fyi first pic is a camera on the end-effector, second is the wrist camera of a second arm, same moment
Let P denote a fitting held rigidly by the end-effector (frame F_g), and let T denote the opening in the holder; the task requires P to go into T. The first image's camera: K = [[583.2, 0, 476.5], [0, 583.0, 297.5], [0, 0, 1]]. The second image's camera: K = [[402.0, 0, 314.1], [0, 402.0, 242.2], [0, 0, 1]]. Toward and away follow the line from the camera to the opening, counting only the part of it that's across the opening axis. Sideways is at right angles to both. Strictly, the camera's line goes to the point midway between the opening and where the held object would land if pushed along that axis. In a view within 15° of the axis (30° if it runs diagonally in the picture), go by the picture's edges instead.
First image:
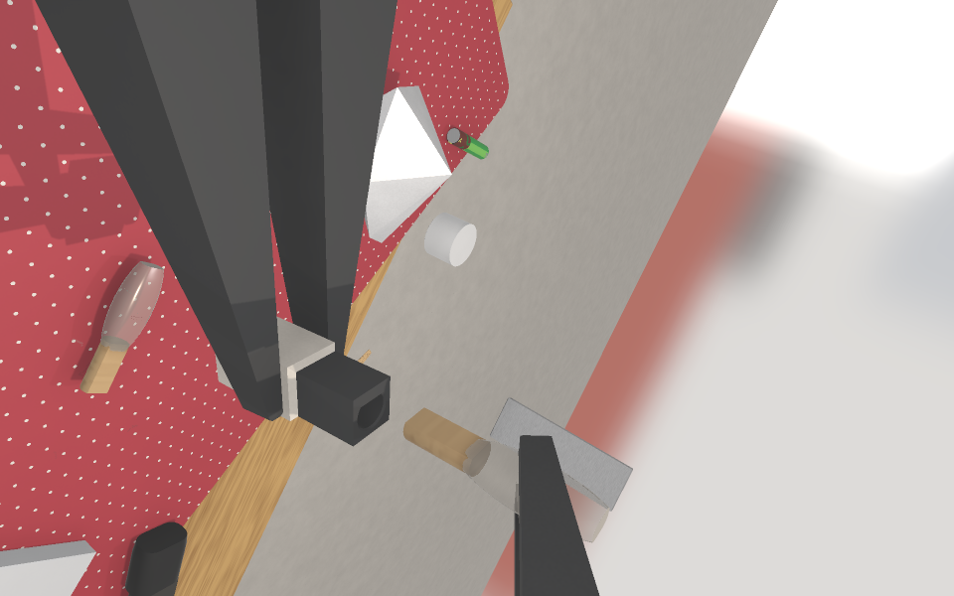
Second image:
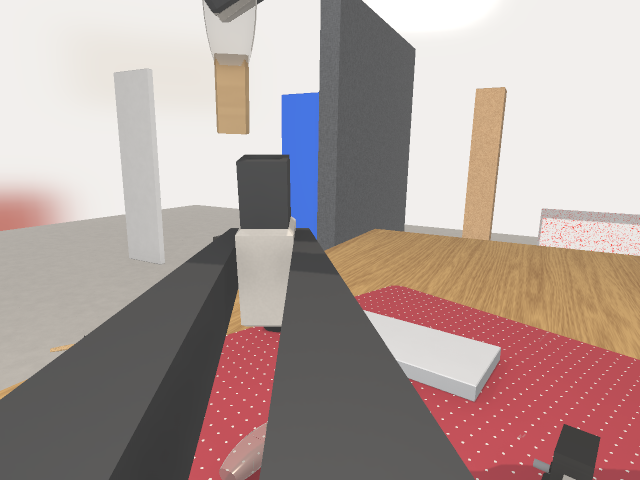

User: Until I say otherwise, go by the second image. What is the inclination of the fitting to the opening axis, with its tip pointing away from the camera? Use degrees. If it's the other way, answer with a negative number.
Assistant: -0.6
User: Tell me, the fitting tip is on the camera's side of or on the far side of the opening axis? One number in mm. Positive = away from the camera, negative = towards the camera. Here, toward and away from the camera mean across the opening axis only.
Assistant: +8
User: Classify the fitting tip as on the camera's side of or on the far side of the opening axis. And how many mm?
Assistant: far side, 8 mm
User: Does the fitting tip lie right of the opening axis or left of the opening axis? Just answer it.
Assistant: left
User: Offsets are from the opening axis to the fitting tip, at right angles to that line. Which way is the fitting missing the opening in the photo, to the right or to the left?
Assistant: It's missing it to the left.
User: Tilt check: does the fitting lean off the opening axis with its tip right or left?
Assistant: left
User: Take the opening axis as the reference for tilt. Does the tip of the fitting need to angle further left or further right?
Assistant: Further right
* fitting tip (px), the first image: (414, 422)
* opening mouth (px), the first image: (372, 410)
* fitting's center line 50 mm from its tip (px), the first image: (578, 512)
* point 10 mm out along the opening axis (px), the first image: (402, 425)
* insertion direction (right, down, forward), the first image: [-0.84, -0.30, 0.45]
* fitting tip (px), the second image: (233, 133)
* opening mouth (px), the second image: (264, 157)
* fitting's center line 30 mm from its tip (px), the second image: (230, 24)
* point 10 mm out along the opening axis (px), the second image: (262, 123)
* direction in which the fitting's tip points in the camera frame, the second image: [-0.04, 0.94, 0.33]
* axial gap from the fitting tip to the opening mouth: 7 mm
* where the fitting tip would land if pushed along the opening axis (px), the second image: (234, 154)
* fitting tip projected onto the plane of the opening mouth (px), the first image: (395, 413)
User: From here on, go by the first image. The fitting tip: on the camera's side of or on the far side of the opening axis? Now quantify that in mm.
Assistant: far side, 12 mm
